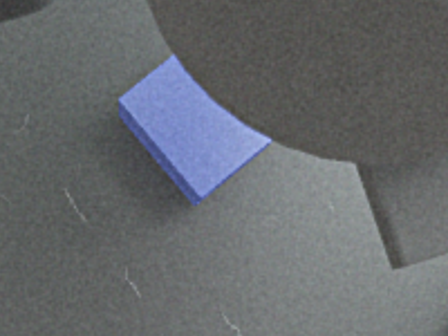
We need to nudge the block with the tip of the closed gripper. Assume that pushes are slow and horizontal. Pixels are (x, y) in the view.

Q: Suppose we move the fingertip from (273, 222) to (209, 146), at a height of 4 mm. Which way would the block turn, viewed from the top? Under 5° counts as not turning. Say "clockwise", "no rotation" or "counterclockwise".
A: no rotation
